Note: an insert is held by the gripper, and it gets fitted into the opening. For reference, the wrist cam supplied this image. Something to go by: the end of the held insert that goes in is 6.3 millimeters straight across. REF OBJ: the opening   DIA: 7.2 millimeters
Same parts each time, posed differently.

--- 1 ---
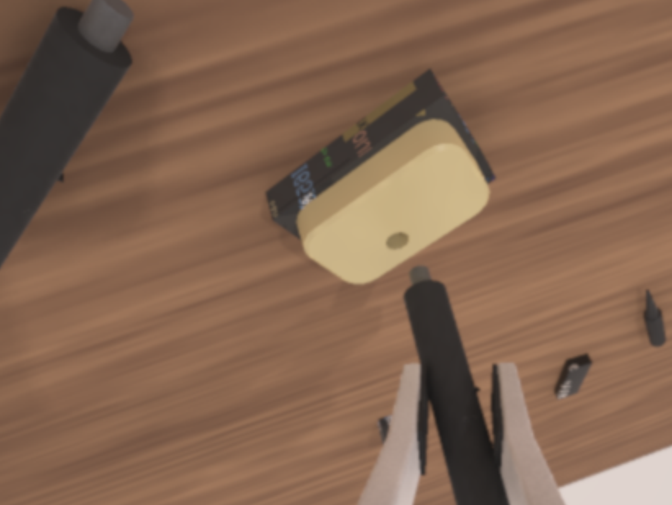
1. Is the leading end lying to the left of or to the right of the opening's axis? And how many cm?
Right, 0.27 cm
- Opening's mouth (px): (397, 241)

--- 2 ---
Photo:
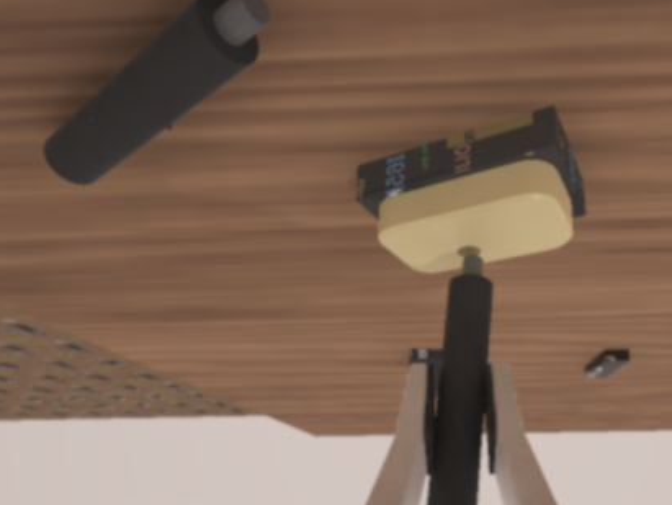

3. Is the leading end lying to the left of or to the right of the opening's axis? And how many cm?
Right, 0.12 cm

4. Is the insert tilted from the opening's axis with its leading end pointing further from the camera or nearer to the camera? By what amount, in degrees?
Further, 6 deg
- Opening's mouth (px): (469, 251)

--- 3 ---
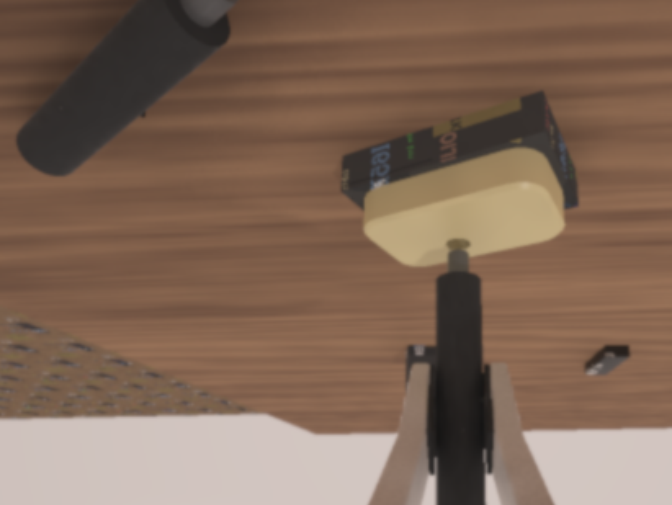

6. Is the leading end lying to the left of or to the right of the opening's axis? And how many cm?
0.00 cm

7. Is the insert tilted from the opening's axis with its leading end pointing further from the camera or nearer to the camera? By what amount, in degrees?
0 deg
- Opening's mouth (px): (458, 244)

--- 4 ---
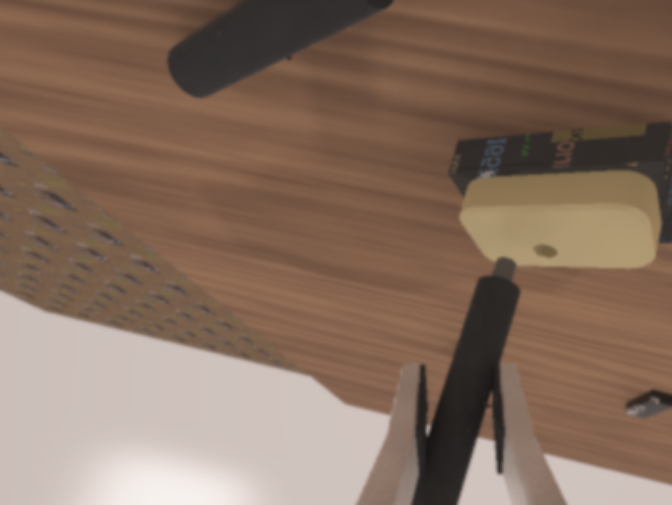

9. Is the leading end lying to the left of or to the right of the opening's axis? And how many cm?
Left, 1.01 cm

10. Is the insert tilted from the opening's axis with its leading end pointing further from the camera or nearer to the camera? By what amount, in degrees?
Further, 3 deg
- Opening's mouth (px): (545, 251)

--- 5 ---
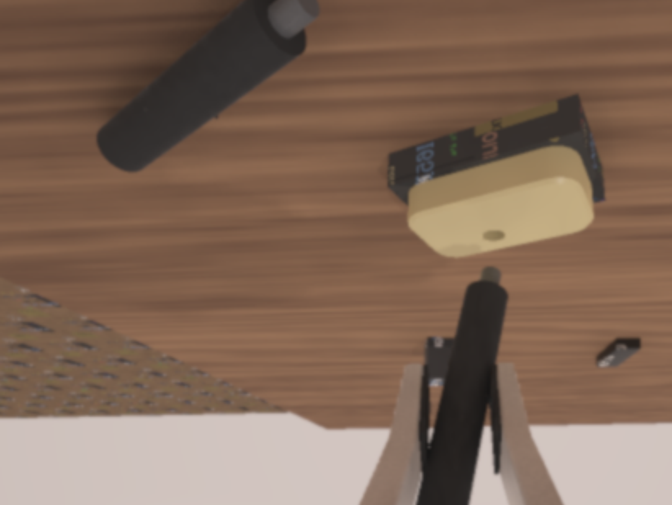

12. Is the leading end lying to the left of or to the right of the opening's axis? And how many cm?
Left, 0.10 cm

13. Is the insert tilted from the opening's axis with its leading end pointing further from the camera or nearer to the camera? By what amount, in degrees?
Further, 15 deg
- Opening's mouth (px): (493, 235)
